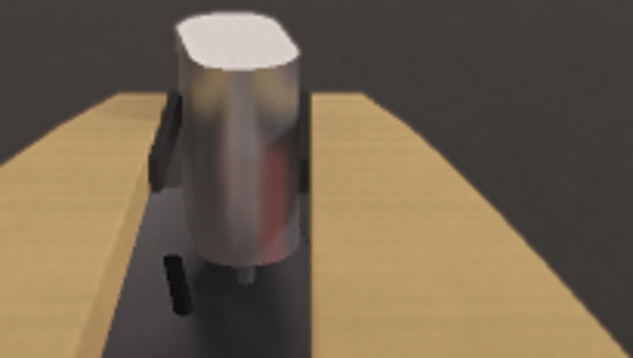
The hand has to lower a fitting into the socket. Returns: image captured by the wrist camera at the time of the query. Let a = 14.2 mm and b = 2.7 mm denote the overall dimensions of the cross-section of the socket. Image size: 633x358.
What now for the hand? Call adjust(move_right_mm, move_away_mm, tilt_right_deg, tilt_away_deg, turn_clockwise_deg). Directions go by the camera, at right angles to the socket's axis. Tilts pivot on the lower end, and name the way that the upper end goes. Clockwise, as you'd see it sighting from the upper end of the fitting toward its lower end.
adjust(-8.6, -3.0, 1, -9, 0)
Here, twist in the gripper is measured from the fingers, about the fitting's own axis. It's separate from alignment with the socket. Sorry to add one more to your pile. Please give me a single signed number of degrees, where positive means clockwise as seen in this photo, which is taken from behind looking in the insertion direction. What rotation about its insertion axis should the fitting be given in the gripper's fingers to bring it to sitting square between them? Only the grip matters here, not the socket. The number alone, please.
13
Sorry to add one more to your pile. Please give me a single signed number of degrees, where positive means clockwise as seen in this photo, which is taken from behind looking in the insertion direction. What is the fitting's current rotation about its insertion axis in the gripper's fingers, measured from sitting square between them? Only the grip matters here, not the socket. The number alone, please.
-13
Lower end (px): (239, 262)
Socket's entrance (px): (177, 283)
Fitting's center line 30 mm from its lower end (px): (236, 62)
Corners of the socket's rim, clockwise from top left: (162, 255), (180, 253), (194, 313), (174, 316)
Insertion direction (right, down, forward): [-0.03, 0.93, 0.37]
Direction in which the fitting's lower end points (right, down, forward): [0.00, 0.97, 0.23]
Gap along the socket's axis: 1.1 mm
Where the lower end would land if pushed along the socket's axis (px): (239, 269)
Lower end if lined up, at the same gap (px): (177, 277)
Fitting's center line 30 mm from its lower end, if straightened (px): (241, 74)
